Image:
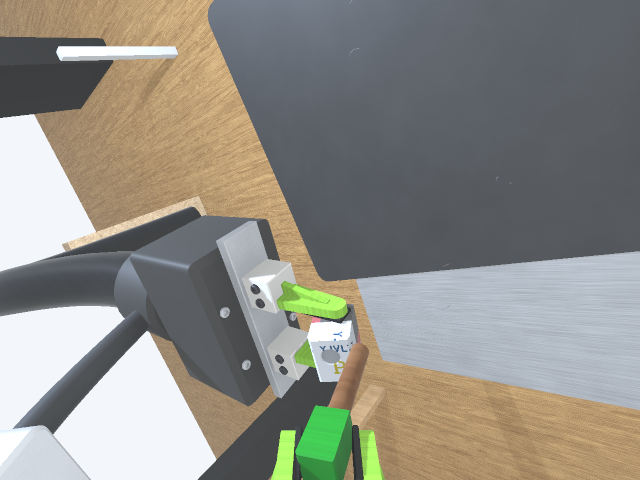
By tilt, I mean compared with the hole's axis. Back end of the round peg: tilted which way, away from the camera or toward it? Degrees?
Toward the camera, 5°
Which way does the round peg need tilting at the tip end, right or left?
Left
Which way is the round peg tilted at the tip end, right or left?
Right
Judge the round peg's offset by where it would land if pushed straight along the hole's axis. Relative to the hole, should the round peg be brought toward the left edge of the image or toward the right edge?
It should be brought toward the left edge.
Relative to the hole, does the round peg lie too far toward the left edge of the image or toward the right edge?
It lies too far toward the right edge.
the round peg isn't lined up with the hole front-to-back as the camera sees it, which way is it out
forward, toward the camera
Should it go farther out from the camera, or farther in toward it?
Farther out from the camera, 7.0 mm.
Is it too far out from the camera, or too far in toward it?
Too far in toward the camera, 7.0 mm.
